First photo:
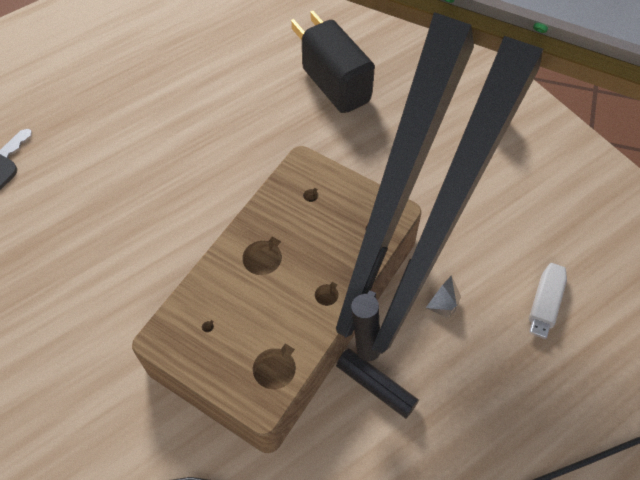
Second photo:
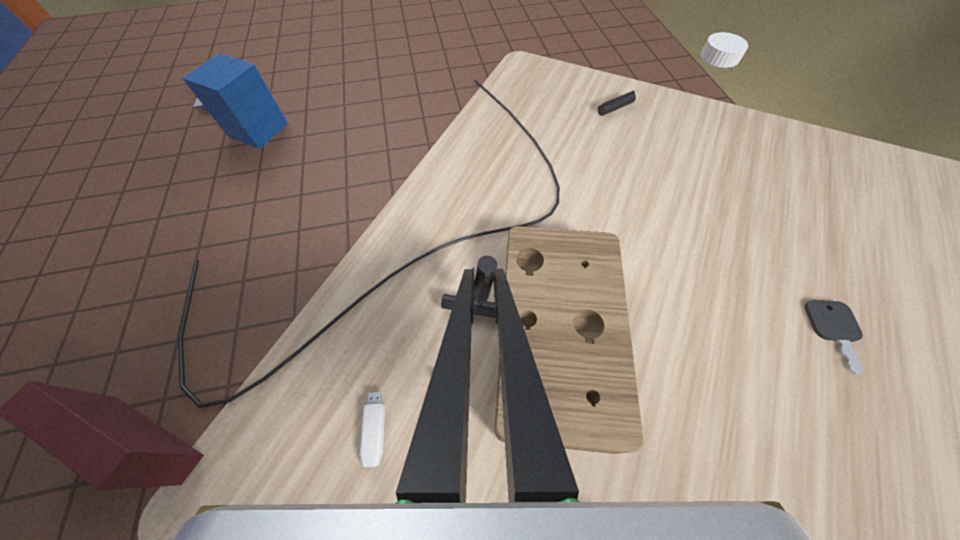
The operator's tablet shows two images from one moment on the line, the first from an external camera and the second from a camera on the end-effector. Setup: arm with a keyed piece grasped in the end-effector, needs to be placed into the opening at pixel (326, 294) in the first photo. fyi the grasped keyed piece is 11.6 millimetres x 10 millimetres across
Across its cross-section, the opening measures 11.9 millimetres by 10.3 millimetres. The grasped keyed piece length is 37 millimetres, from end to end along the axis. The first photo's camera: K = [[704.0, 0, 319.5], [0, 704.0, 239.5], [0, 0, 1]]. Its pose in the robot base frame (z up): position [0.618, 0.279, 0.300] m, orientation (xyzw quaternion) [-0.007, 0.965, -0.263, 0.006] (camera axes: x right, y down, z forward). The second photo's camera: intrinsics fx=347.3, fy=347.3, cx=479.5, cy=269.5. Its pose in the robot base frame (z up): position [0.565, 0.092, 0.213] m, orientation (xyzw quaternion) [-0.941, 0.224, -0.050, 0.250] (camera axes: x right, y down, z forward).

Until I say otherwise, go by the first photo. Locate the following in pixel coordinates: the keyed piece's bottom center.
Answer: [368, 350]

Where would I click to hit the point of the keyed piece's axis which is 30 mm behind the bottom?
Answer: [365, 315]

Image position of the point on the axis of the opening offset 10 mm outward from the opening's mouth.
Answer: [326, 284]

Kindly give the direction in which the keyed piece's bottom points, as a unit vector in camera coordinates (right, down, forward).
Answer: [0.09, 0.56, 0.82]

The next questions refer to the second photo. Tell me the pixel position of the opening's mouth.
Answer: [528, 318]

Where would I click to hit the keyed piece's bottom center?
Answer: [480, 295]

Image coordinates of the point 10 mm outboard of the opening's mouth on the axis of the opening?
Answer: [530, 311]

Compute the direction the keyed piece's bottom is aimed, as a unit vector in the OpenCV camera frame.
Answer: [-0.09, 0.47, 0.88]

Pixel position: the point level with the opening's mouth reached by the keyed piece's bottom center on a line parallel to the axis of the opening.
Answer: [480, 295]

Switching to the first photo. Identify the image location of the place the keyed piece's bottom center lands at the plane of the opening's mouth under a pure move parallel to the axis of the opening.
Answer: [368, 350]

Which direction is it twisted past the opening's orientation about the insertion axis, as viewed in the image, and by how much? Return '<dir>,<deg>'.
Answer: counterclockwise,5.9

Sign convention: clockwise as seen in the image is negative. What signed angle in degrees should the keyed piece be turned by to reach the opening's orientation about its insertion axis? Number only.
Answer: -5.9

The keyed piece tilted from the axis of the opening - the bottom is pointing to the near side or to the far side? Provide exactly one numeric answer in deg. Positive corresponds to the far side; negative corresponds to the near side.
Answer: -3.4

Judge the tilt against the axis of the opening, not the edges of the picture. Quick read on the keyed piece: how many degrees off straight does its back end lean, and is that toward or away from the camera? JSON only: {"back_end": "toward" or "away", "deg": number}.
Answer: {"back_end": "away", "deg": 3.4}

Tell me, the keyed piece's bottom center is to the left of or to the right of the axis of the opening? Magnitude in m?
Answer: Right, 0.0191 m

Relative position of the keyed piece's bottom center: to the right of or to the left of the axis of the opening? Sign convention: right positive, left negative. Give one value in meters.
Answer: 0.0191

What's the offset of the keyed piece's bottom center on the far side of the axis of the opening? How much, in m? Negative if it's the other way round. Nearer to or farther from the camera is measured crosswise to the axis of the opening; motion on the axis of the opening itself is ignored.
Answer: -0.0241

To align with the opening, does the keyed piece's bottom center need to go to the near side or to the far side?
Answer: Far side

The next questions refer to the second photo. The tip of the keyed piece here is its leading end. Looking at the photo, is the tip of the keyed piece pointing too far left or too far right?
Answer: It's pointing too far left.

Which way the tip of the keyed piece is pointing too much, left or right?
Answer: It points too much to the left.
